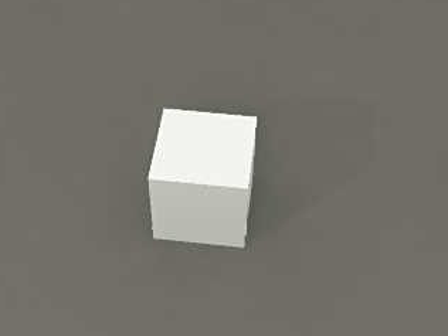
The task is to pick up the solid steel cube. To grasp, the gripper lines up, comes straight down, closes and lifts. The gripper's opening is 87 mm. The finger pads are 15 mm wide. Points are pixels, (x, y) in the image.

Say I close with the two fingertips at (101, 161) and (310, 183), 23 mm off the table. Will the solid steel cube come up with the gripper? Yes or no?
Yes
